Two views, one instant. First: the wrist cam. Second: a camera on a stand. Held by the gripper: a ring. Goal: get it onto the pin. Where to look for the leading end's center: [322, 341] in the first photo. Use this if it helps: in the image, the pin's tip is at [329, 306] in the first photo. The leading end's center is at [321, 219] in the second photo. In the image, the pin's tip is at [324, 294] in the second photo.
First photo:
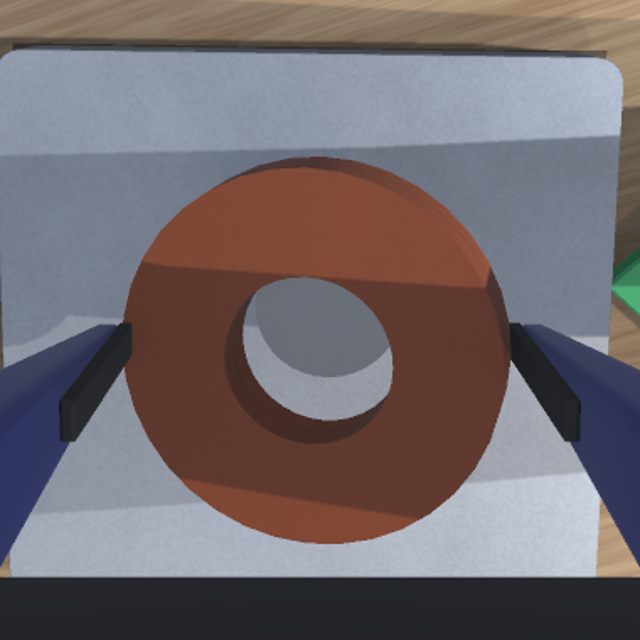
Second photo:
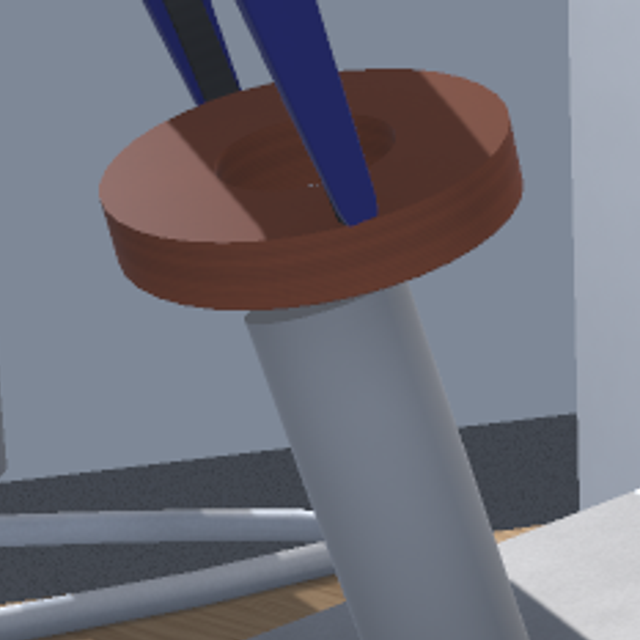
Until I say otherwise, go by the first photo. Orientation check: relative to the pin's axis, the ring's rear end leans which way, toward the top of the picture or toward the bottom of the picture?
Down
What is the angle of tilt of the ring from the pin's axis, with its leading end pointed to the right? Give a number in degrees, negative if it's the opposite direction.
13
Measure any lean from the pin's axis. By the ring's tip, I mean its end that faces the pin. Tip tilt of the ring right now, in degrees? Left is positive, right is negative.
-13°
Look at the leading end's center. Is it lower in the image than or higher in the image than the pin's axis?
Lower
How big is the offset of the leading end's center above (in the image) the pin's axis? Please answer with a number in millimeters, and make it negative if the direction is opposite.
-2.6
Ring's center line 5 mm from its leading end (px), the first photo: [313, 353]
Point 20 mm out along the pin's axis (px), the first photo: [330, 345]
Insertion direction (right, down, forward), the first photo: [0.00, -0.18, 0.98]
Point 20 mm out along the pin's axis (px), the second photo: [266, 130]
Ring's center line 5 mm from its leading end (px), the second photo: [312, 179]
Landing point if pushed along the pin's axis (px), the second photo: [345, 288]
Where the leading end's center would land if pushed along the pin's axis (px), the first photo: [322, 324]
